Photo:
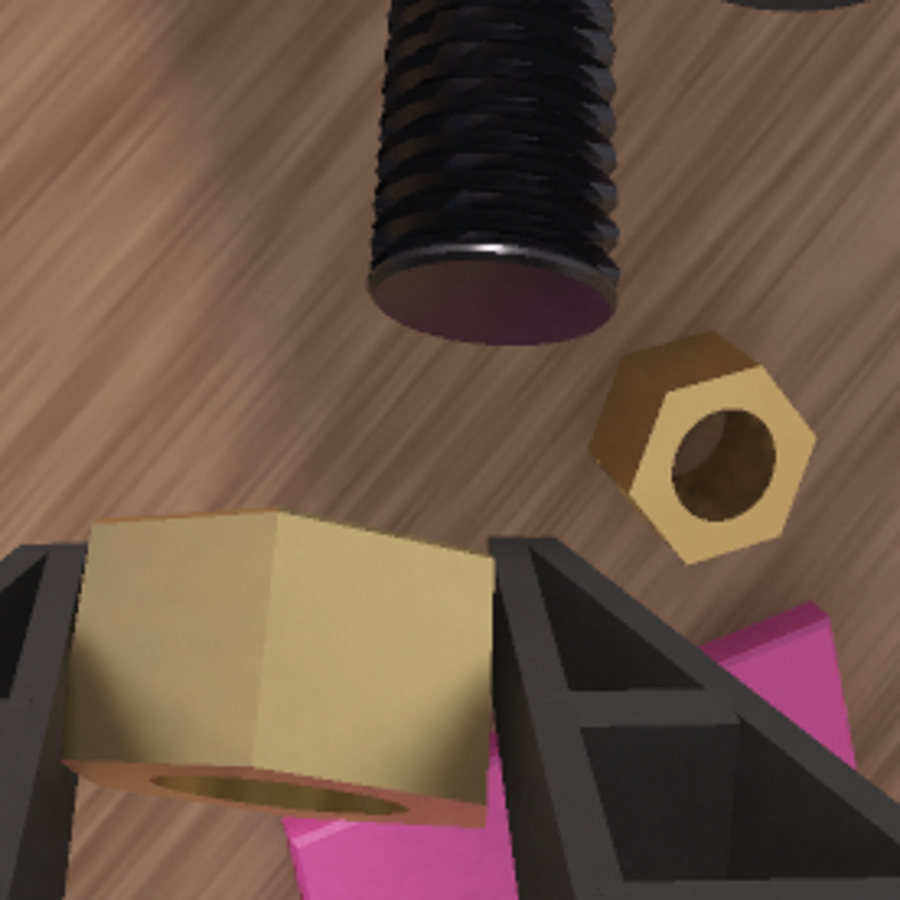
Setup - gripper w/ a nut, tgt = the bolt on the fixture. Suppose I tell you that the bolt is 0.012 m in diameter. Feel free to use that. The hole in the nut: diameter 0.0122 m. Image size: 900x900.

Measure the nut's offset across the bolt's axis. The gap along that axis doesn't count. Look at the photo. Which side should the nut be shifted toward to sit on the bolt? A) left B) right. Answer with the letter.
B
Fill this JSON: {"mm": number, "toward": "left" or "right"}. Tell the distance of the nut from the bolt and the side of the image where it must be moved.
{"mm": 8.4, "toward": "right"}
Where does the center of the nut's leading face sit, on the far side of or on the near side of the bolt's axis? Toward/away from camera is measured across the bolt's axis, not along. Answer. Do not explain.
far side
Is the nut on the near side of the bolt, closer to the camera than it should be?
No
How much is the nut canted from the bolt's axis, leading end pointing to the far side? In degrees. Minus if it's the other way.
0
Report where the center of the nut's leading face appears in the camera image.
(300, 560)
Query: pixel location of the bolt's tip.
(491, 305)
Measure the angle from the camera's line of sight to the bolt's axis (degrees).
70°
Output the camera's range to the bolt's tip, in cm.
7.7 cm
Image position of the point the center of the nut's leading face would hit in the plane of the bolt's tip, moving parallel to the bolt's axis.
(317, 381)
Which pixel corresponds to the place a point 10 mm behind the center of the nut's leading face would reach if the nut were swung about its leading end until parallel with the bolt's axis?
(279, 790)
